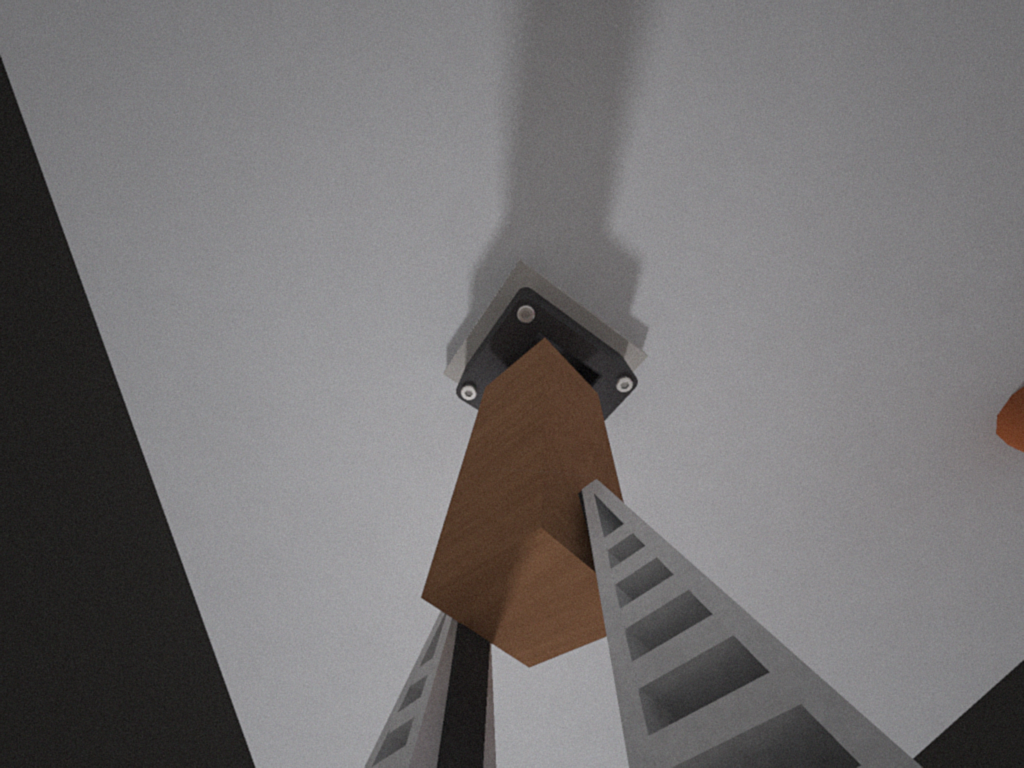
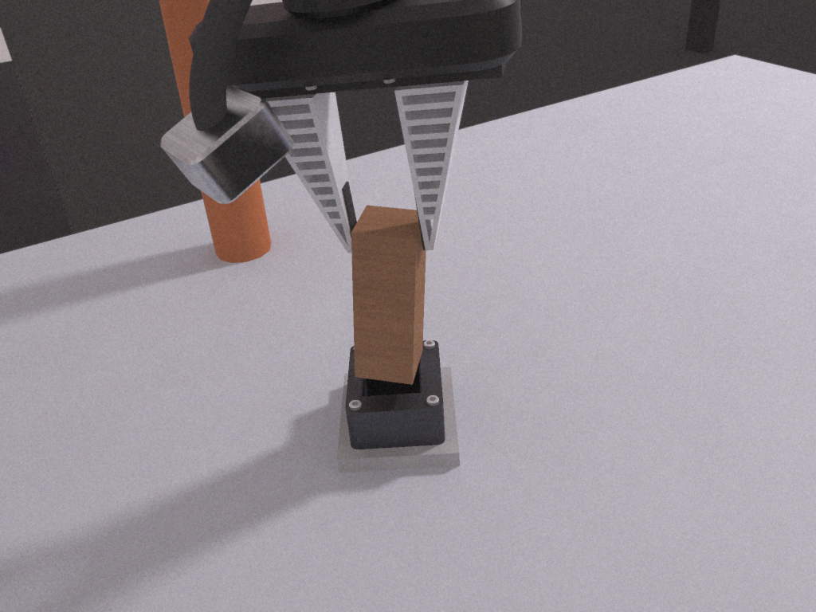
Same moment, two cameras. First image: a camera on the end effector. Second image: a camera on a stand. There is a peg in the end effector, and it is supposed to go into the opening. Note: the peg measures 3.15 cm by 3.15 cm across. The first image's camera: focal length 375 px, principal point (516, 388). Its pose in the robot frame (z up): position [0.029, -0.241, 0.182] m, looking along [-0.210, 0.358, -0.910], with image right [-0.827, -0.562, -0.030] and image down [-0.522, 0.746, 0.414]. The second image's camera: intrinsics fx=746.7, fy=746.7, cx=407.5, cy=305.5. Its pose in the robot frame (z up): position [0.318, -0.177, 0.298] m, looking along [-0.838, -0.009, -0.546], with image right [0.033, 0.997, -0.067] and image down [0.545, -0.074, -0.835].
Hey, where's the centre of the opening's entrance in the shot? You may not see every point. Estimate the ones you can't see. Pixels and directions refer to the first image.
(546, 383)

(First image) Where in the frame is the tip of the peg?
(541, 390)

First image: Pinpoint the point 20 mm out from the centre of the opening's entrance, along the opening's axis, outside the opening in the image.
(548, 404)

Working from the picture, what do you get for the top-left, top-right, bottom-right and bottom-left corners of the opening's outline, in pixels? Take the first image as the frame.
(538, 332), (599, 375), (553, 428), (494, 390)

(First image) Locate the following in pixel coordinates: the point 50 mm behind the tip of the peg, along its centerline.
(538, 477)

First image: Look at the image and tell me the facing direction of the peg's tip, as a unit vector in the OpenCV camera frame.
[0.07, -0.48, 0.88]

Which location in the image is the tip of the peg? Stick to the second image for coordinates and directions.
(389, 363)

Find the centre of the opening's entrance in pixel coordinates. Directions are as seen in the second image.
(391, 375)

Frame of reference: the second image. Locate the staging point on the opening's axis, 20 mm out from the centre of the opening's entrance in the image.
(388, 346)

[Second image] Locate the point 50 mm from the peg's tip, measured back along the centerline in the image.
(390, 285)

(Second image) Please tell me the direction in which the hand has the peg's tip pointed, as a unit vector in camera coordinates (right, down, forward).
[-0.02, 0.84, 0.54]

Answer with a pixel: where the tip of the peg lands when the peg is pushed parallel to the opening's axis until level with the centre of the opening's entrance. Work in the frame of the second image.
(391, 379)

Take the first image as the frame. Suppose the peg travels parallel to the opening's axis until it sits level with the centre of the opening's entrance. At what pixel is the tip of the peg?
(540, 379)

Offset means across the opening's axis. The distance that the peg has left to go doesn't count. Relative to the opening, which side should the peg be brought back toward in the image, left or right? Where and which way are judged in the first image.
Right

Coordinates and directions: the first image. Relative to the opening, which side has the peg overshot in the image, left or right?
Left

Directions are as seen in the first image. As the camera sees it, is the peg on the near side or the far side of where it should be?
the near side

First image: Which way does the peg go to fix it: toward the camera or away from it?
Away from the camera, 2.1 mm.

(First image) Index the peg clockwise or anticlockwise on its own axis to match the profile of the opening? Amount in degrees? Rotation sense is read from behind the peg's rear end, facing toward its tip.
anticlockwise, 12°

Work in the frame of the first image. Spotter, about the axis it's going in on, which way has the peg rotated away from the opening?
Clockwise

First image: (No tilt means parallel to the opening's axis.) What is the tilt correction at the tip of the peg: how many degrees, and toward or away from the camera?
4° away from the camera

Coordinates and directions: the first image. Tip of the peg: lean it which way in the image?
Left
